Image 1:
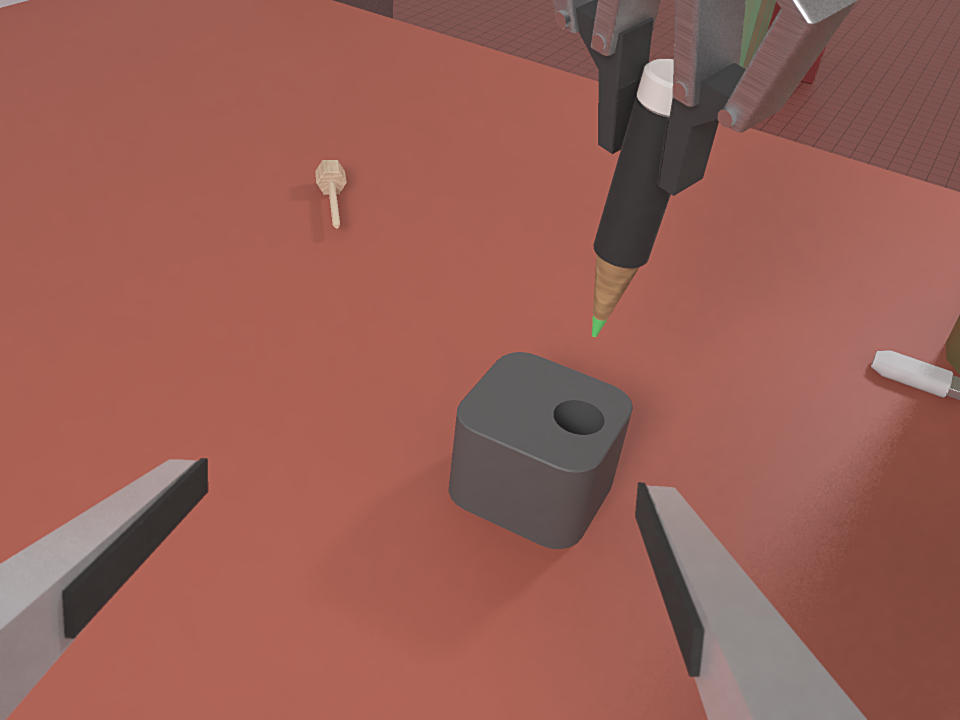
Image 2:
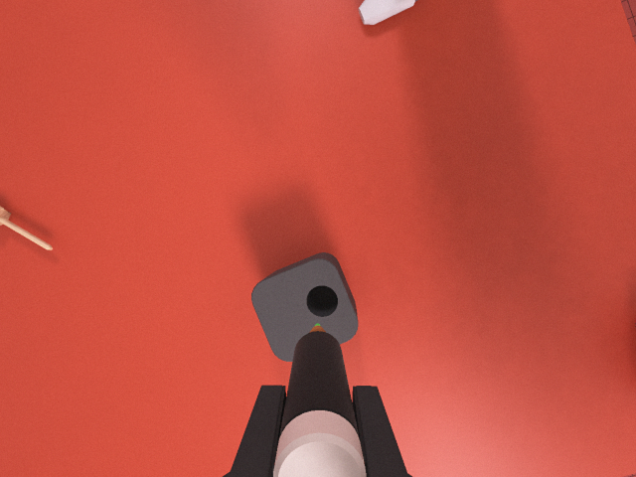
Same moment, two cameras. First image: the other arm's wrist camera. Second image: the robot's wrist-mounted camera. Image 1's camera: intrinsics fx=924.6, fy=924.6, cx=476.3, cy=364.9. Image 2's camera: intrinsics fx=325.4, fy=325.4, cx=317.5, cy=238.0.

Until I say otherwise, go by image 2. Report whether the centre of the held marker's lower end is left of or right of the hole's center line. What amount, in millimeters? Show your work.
Leading end at (317, 325), hole at (322, 301)
Gap along the axis ≈ 38.7 mm
Pushed straight in, it lands at (323, 304)
Its miss has a component of 1.0 px right
Scale that way ≈ 1.68 px/mm
Offset = 1.0 / 1.68 = 0.6 mm
Answer: Right, 0.6 mm

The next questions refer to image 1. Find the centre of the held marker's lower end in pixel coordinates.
(594, 335)

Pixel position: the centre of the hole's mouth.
(578, 417)

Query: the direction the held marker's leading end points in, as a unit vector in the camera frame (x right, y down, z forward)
[-0.15, 0.73, 0.67]

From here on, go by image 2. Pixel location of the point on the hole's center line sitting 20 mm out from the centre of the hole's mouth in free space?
(319, 310)

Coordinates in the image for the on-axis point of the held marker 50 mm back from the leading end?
(318, 373)

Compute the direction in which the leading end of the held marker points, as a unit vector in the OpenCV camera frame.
[-0.01, -0.05, 1.00]

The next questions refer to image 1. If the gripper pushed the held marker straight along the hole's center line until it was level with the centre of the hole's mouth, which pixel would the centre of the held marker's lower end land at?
(575, 420)

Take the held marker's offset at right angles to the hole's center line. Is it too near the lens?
Yes
